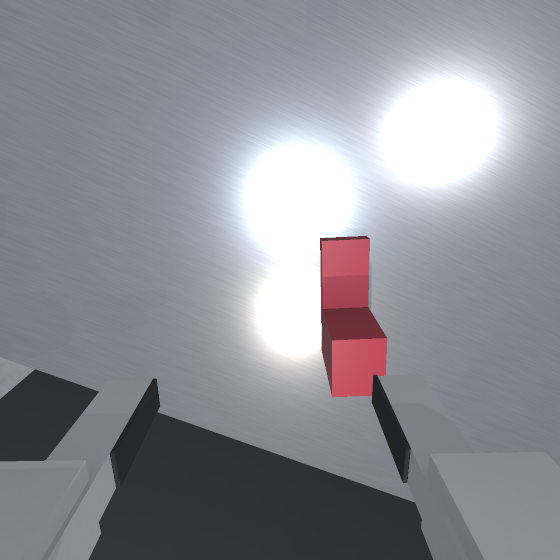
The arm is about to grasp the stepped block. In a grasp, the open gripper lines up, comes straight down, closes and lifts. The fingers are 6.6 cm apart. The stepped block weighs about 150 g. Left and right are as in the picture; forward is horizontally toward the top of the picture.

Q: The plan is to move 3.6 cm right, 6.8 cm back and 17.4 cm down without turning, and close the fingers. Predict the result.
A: A finger hits the stepped block on the way in.
